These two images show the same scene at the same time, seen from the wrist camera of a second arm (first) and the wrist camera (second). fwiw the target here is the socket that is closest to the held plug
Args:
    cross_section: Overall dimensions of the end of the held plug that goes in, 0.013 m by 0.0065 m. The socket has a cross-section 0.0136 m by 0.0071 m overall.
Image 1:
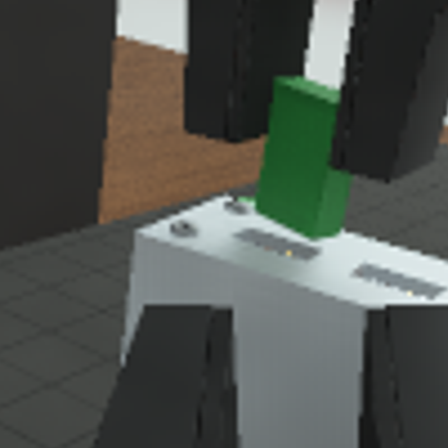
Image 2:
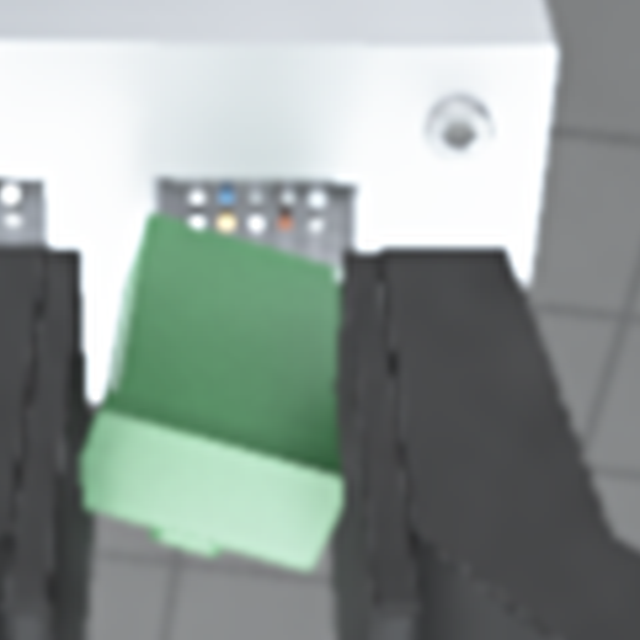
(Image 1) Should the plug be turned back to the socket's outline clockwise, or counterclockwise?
counterclockwise

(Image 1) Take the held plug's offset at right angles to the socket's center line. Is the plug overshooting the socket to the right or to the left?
right

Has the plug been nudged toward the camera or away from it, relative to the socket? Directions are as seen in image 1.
Away from it

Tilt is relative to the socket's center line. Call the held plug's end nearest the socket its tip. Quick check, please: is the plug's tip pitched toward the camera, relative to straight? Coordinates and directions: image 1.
No

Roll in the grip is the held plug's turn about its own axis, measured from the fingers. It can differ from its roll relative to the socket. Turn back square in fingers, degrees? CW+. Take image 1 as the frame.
-17°

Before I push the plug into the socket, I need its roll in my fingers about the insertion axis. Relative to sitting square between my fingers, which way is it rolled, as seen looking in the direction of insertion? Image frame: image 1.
Clockwise

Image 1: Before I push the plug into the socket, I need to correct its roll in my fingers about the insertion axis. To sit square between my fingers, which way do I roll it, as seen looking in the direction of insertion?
Counterclockwise
